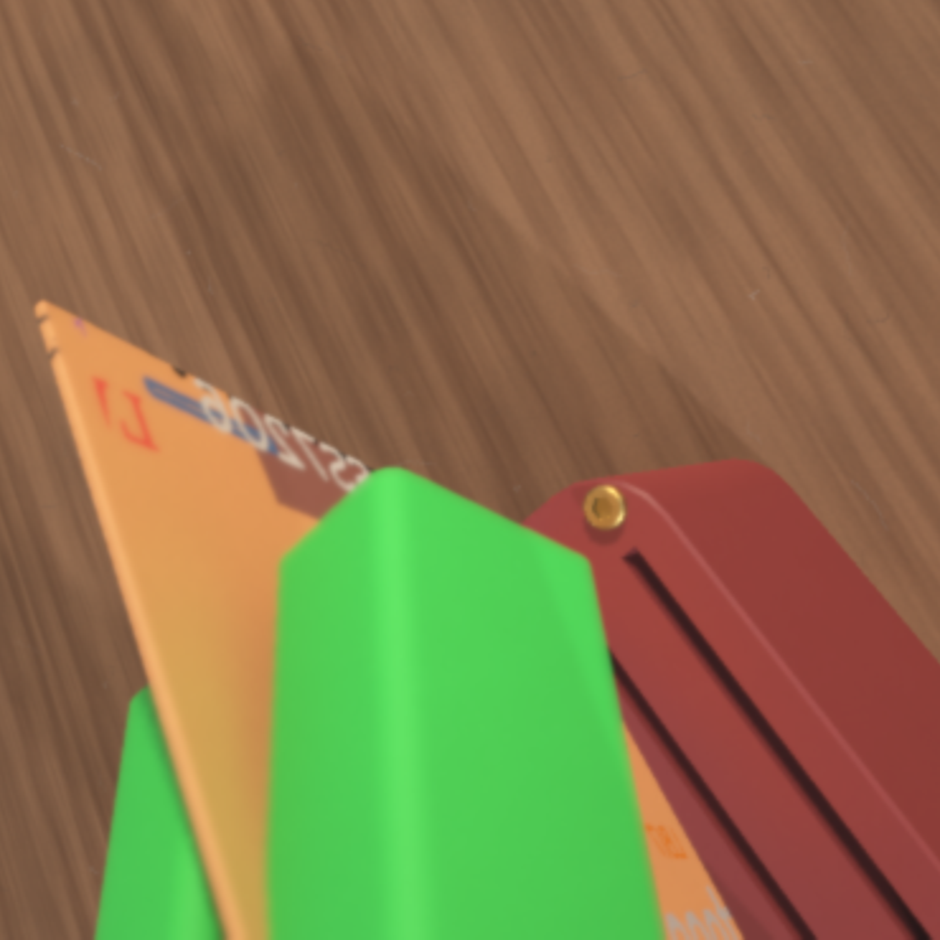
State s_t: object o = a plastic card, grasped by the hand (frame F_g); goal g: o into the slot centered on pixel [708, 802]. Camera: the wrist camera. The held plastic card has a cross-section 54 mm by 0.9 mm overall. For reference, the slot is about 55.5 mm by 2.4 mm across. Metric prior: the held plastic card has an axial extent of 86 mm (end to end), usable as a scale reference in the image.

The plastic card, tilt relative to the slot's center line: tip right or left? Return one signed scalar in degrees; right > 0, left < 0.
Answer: -1

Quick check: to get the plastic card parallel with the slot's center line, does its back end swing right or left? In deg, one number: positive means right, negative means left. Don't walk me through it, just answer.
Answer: -1

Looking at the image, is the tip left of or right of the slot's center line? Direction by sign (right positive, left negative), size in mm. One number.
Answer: -6.2

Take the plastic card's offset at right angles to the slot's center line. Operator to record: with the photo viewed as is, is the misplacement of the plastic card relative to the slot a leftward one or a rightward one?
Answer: Leftward

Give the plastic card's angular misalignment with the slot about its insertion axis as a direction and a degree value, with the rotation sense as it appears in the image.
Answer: clockwise 2 deg

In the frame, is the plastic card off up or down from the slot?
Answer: up

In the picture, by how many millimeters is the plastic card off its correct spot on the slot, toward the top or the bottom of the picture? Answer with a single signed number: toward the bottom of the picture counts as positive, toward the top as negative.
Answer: -7.2 mm

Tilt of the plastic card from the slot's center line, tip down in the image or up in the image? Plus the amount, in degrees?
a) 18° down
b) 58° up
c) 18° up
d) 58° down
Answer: a

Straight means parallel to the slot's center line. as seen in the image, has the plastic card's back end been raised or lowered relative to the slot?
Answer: it's been raised.

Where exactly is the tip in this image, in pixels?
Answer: (632, 746)

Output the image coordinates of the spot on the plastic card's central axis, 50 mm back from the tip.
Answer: (429, 700)

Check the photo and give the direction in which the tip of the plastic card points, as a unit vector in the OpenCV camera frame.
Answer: [0.53, 0.35, 0.77]

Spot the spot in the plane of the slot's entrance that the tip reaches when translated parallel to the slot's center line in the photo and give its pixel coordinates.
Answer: (655, 730)

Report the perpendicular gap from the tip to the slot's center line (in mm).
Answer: 9.5 mm
